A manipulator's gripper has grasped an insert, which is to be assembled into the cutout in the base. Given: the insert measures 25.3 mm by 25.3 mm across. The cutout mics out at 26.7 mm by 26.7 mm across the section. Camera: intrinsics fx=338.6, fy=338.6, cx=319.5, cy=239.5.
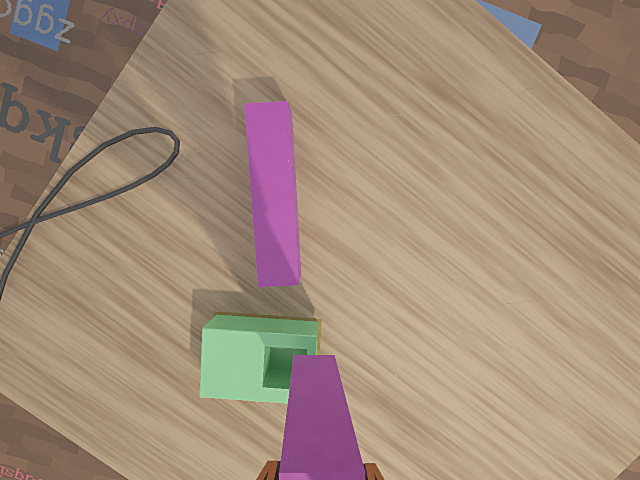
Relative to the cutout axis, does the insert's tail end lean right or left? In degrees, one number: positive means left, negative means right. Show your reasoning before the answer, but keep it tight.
Tip at (313, 375)
50 mm back along its center line: (316, 415)
If it were straight, that would be at (310, 425)
The difference has a component of 4.0 px right
At about 2.14 px/mm, that's 4.0 / 2.14 = 1.9 mm
Its tail end leans asin(1.9 / 50) = 2° that way, so its tip points left
Answer: -2

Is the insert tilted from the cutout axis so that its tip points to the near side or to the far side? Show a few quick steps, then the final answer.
If it were straight, the insert would be seen about 26° from end-on
It's seen about 21° from end-on
Its tail end leans 26 - 21 = 5° to the near side, so its tip points to the far side
Answer: Far side

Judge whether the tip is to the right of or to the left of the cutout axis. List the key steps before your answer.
Tip at (313, 375), cutout at (284, 368)
Gap along the axis ≈ 4.3 mm
Pushed straight in, it lands at (314, 372)
Its miss has a component of 29.6 px right
Scale that way ≈ 1.59 px/mm
Offset = 29.6 / 1.59 = 18.6 mm
Answer: Right

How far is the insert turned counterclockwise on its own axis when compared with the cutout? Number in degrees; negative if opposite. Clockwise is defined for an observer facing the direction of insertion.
3

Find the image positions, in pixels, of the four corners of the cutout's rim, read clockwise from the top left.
(264, 346), (307, 349), (304, 390), (262, 387)

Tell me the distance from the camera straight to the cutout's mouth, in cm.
22.9 cm

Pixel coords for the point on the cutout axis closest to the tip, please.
(283, 371)
